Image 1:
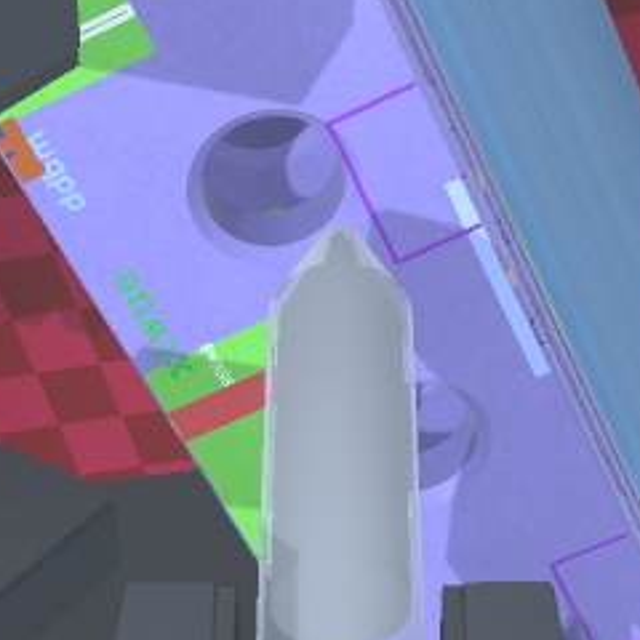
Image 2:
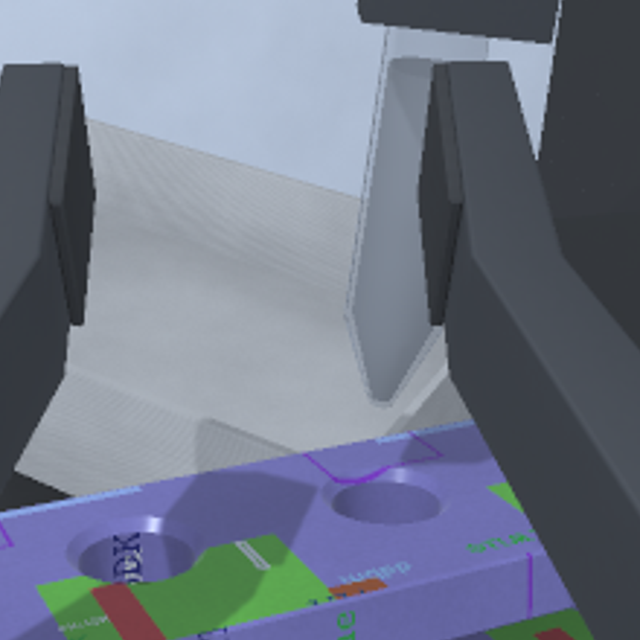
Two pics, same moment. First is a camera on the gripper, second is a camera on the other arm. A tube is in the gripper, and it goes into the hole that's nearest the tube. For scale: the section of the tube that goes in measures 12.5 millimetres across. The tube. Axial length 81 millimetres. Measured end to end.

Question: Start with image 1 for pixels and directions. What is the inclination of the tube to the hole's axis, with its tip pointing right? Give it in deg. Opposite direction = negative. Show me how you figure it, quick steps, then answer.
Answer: Tip at (339, 238)
30 mm back along its center line: (340, 470)
If it were straight, that would be at (380, 430)
The difference has a component of 46.3 px left
At about 12.6 px/mm, that's 46.3 / 12.6 = 3.7 mm
Its rear end leans asin(3.7 / 30) = 7° that way, so its tip points right
Final answer: 7
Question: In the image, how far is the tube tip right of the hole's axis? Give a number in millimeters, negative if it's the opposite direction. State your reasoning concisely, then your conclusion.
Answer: Tip at (339, 238), hole at (274, 189)
Gap along the axis ≈ 10.2 mm
Pushed straight in, it lands at (328, 183)
Its miss has a component of 54.0 px right
Scale that way ≈ 10.7 px/mm
Offset = 54.0 / 10.7 = 5.0 mm
Final answer: 5.0
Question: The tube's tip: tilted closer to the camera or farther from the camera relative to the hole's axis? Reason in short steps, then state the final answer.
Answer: If it were straight, the tube would be seen about 31° from end-on
It's seen about 38° from end-on
Its rear end leans 38 - 31 = 7° farther from the camera, so its tip points closer to the camera
Final answer: Closer
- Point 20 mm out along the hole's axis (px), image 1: (293, 302)
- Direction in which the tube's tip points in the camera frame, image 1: [0.01, -0.73, 0.68]
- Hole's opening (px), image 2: (386, 494)
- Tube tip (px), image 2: (380, 402)
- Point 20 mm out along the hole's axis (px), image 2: (386, 342)
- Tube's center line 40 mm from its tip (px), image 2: (426, 105)
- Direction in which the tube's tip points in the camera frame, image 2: [-0.12, 0.96, 0.24]
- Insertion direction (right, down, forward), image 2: [0.02, 0.99, 0.14]
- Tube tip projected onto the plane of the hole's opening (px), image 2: (380, 477)
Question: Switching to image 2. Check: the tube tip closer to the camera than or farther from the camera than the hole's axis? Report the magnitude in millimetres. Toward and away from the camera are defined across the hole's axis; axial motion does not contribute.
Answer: Farther, 5.0 mm
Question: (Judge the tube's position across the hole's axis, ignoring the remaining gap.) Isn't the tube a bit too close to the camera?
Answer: No
